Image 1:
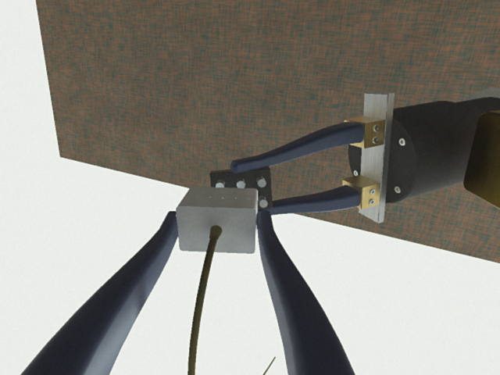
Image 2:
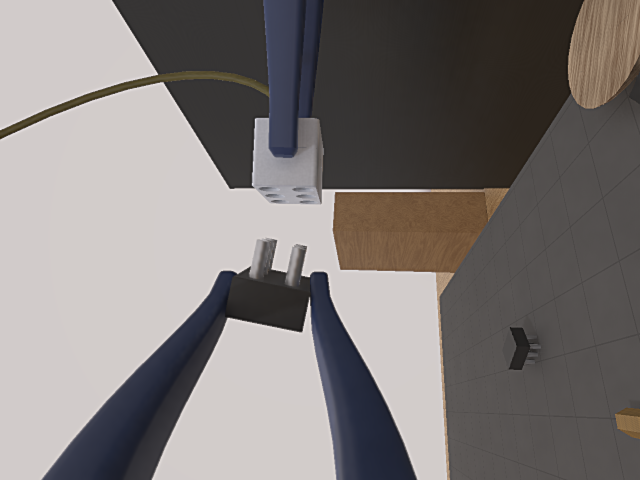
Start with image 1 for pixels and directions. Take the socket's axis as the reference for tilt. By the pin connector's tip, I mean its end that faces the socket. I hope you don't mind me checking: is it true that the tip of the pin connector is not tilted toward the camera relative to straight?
No

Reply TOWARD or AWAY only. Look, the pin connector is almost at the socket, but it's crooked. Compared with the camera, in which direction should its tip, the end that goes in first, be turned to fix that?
AWAY

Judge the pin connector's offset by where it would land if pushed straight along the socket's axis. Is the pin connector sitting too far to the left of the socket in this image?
No

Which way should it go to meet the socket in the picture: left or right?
Left

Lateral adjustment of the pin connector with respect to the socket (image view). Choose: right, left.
Left

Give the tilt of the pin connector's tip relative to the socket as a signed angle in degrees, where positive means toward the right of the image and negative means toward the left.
+3°

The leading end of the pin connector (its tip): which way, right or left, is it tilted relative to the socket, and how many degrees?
Right, 3°

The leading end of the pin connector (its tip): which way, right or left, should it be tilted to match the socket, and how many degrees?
Left, 3°
